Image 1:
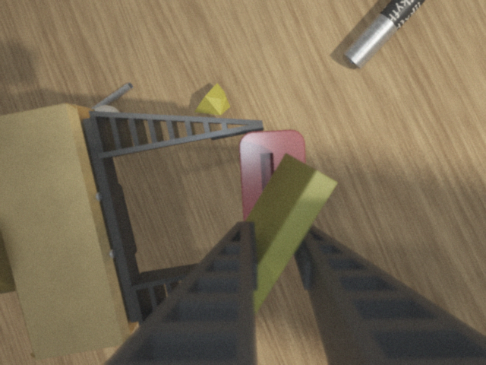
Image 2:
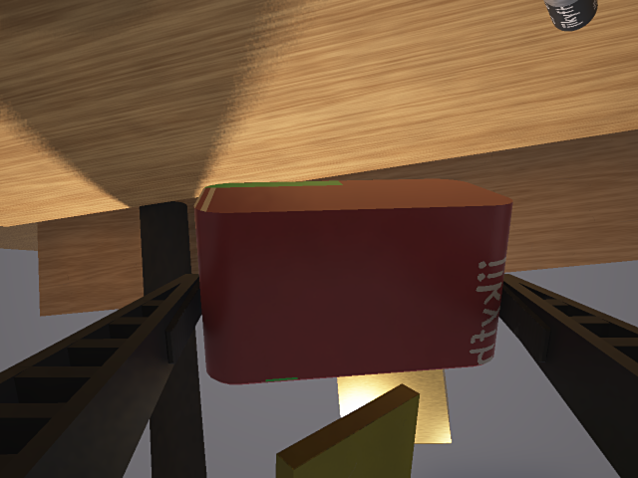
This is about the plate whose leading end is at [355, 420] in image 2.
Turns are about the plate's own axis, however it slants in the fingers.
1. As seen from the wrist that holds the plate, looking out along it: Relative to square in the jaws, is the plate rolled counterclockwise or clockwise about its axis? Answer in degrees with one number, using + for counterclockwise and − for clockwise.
-30.8

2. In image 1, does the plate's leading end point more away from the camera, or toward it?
Away
